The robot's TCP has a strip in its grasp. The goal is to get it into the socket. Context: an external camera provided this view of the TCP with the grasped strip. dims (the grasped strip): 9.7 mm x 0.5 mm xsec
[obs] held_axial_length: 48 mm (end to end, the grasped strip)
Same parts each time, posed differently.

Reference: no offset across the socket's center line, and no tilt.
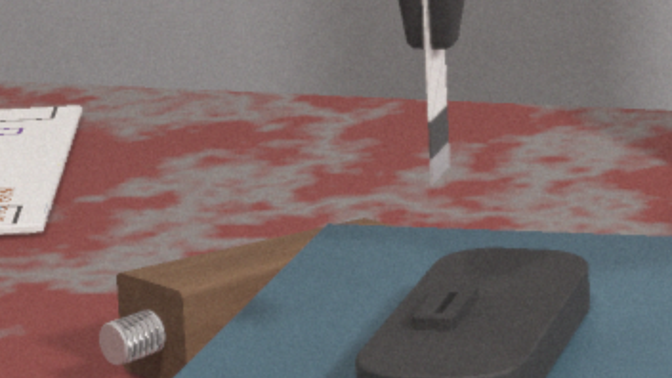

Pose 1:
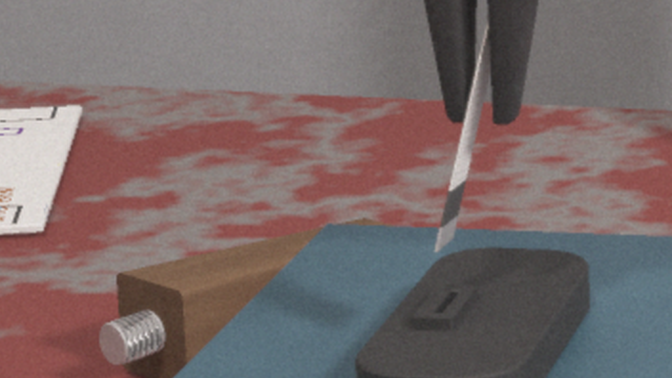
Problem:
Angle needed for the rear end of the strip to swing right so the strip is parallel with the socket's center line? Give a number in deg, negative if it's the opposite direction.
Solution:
-15
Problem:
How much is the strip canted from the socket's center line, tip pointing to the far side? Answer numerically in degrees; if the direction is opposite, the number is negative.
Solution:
-2
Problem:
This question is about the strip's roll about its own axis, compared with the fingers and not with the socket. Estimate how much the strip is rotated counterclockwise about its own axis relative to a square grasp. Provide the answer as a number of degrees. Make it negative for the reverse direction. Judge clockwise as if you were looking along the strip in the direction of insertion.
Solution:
1
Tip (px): (443, 244)
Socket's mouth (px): (445, 301)
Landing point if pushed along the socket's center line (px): (445, 288)
